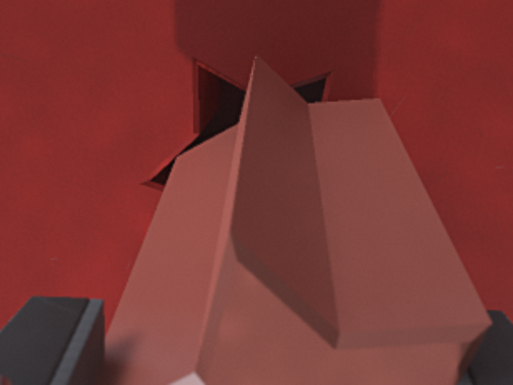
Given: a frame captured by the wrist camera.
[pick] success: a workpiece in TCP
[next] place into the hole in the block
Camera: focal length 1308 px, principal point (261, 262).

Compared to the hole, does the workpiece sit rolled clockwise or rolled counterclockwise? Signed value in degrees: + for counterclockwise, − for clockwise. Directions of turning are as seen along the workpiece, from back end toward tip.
-14
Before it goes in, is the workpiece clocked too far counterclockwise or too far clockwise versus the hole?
clockwise
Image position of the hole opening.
(253, 159)
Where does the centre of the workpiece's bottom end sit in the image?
(287, 159)
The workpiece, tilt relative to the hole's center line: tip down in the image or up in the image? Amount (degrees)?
up, 1°
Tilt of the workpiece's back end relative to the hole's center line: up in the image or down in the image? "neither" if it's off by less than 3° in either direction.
neither
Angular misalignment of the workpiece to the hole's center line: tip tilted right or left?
left
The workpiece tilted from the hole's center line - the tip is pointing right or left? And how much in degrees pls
left, 3°
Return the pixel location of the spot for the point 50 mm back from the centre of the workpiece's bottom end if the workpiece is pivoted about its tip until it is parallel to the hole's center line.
(271, 214)
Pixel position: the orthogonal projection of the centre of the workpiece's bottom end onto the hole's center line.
(250, 166)
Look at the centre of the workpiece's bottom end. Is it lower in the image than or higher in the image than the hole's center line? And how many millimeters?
higher, 1.6 mm
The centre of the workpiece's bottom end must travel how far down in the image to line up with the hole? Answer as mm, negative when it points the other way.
1.6
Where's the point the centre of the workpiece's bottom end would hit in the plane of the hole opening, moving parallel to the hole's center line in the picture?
(289, 152)
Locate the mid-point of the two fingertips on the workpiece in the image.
(265, 351)
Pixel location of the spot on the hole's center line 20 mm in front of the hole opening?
(245, 178)
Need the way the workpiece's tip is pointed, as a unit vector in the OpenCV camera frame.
[0.01, -0.27, 0.96]
